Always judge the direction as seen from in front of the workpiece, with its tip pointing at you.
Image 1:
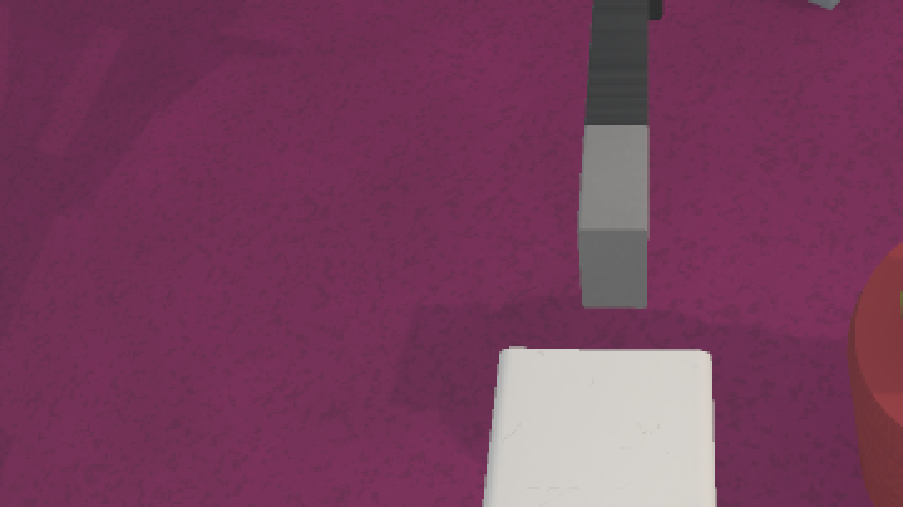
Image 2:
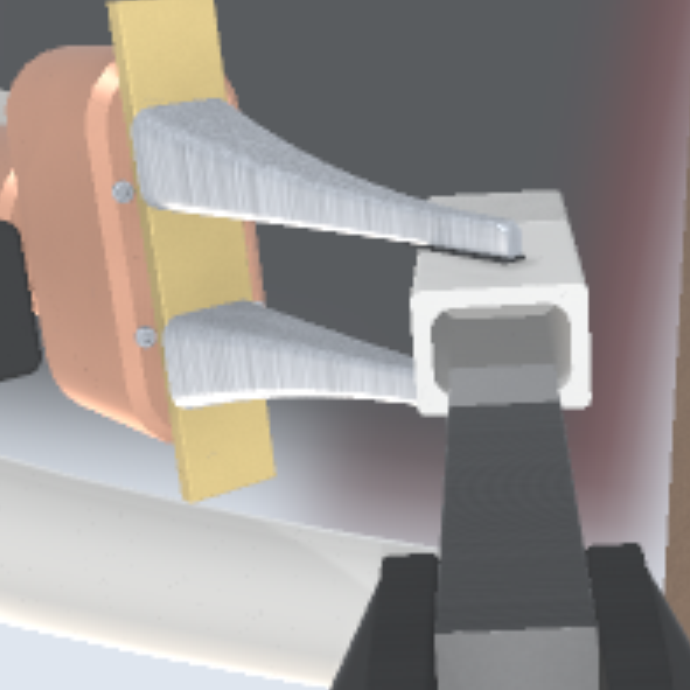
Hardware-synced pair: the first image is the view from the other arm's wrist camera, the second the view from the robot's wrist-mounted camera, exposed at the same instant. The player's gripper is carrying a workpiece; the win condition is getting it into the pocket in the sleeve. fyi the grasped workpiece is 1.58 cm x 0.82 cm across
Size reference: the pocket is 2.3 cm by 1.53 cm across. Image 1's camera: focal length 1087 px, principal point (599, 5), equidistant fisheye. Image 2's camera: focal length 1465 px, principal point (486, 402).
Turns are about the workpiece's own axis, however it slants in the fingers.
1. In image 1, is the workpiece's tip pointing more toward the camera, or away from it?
Toward
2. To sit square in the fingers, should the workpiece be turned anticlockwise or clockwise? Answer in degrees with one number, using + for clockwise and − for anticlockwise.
0
